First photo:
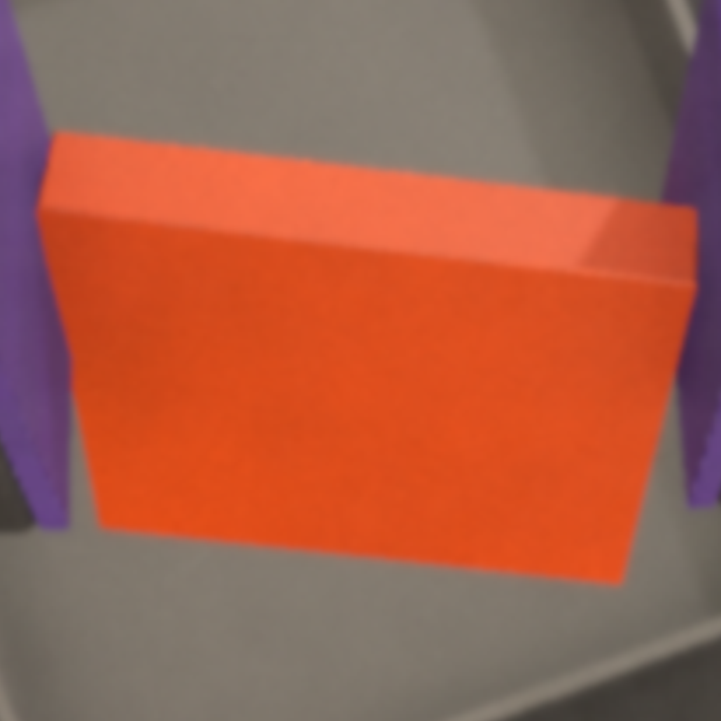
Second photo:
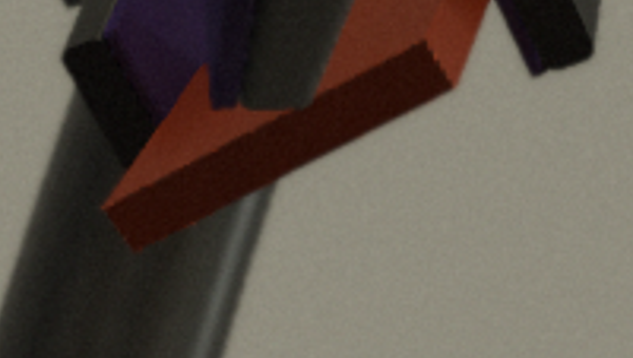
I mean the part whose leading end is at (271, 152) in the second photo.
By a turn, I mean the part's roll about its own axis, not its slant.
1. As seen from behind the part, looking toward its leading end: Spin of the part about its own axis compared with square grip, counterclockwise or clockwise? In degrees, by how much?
8.2° clockwise

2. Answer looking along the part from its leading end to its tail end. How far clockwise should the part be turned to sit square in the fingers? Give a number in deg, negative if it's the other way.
8.2

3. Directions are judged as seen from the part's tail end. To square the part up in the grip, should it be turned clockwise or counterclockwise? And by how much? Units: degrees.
8.2° counterclockwise

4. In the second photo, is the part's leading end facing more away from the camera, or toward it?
toward
